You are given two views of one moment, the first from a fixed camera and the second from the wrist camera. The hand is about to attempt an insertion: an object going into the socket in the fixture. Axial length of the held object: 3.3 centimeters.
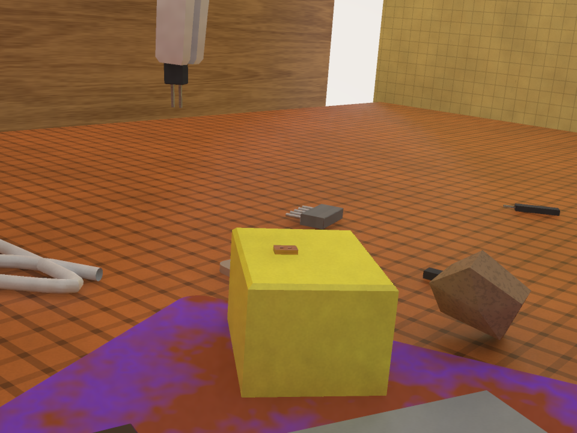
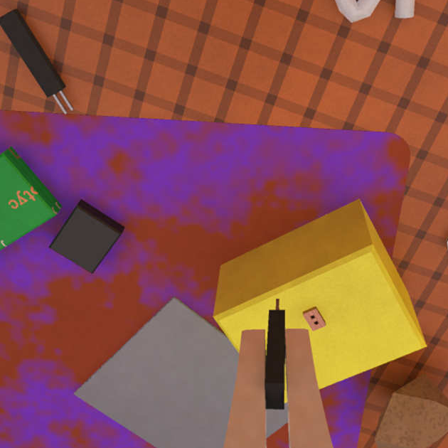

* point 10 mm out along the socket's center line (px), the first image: (288, 217)

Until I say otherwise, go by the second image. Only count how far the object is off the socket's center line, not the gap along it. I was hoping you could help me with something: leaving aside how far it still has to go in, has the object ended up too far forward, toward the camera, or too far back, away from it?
forward

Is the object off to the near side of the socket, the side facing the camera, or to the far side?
near

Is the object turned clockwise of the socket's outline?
Yes.
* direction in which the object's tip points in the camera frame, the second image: [0.06, -0.45, 0.89]
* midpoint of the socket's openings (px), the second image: (314, 320)
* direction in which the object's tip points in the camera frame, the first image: [-0.02, 0.96, 0.27]
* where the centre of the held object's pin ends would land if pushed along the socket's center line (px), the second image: (277, 224)
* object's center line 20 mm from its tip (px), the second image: (275, 355)
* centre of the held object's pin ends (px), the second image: (277, 304)

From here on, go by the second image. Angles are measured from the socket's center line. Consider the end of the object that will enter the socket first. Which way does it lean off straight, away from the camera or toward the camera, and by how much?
Away from the camera, 3°

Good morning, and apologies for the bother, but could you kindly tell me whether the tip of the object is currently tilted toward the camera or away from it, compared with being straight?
Away
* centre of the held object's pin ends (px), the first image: (176, 107)
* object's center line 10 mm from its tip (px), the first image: (176, 73)
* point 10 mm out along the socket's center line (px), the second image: (316, 339)
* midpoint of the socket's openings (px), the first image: (285, 247)
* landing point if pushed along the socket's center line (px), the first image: (172, 239)

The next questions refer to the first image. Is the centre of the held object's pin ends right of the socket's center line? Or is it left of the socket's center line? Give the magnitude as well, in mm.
35.5 mm left

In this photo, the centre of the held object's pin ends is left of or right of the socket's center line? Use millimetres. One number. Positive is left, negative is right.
35.5
